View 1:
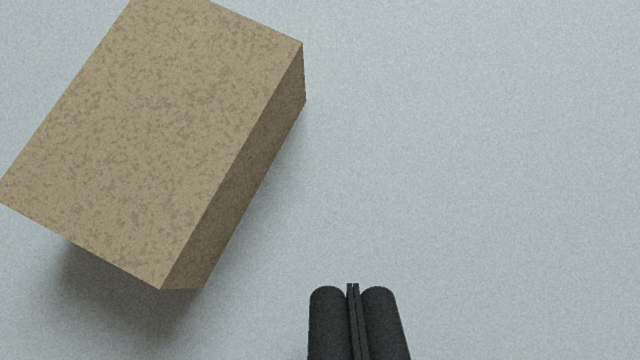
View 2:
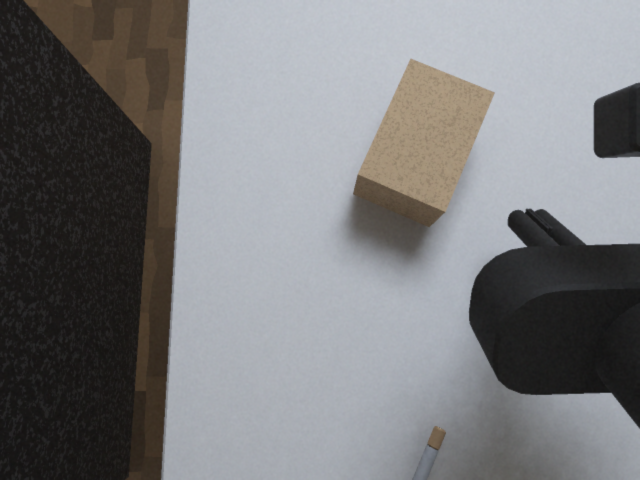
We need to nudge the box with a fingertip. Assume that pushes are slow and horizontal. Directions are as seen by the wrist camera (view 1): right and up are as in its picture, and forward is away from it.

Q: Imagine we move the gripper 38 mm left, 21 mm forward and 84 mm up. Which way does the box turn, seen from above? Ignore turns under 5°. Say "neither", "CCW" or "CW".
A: CCW
